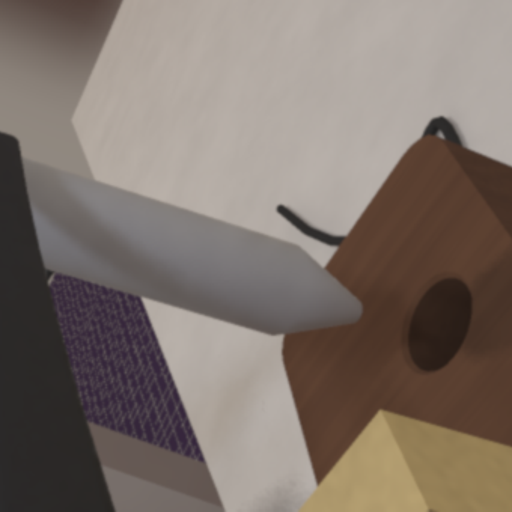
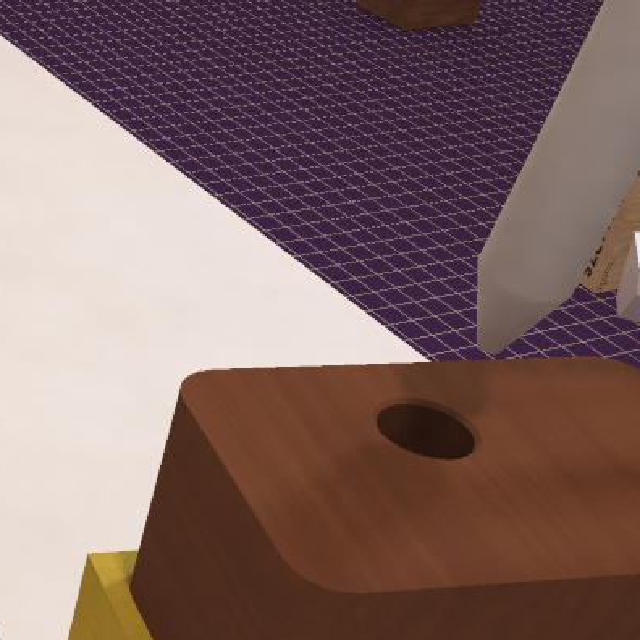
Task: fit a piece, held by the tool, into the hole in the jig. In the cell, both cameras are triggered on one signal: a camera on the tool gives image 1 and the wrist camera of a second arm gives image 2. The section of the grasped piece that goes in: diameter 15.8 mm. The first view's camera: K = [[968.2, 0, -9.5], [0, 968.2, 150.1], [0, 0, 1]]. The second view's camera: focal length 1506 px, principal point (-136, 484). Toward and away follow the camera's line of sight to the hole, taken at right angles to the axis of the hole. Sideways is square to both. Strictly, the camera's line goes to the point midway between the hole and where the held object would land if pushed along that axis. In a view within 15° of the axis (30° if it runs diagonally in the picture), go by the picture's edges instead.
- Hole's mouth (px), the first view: (435, 322)
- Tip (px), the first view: (354, 311)
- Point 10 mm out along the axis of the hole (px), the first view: (384, 303)
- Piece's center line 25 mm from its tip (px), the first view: (224, 271)
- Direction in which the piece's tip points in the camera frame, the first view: [0.93, 0.30, 0.20]
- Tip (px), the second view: (487, 348)
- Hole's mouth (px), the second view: (426, 427)
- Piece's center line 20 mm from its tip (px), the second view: (540, 245)
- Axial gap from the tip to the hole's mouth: 17.0 mm
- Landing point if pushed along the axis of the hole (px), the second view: (455, 428)
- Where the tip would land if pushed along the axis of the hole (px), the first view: (442, 344)

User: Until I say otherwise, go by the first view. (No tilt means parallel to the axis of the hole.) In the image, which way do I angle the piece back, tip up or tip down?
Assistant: Tip down

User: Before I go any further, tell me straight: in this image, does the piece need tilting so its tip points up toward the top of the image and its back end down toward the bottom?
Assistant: No

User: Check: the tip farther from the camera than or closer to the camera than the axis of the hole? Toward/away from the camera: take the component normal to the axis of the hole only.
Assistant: Closer

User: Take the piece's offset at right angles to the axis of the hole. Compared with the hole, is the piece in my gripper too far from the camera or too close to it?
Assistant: It's too close to the camera.

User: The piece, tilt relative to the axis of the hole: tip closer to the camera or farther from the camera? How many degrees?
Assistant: 5.2° farther

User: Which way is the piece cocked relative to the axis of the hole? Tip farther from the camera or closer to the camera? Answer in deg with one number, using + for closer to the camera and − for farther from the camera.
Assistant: -5.2

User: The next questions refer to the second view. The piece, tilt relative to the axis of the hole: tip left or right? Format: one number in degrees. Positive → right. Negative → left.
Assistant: -5.0

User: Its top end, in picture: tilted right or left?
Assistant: right
